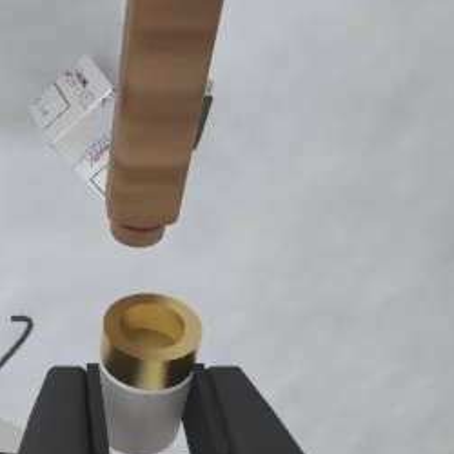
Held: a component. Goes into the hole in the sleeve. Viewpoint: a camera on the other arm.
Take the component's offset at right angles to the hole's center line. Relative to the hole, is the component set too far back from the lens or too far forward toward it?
Too far back from the lens, 20.9 mm.
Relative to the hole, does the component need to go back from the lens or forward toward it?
Forward toward the lens, 20.9 mm.
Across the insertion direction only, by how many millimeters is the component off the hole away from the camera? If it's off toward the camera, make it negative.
+20.9 mm
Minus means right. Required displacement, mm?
-4.8 mm
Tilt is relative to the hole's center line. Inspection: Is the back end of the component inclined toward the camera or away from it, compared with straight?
The back end is inclined 3° toward the camera.
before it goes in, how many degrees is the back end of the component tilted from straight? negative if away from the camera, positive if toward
+3°
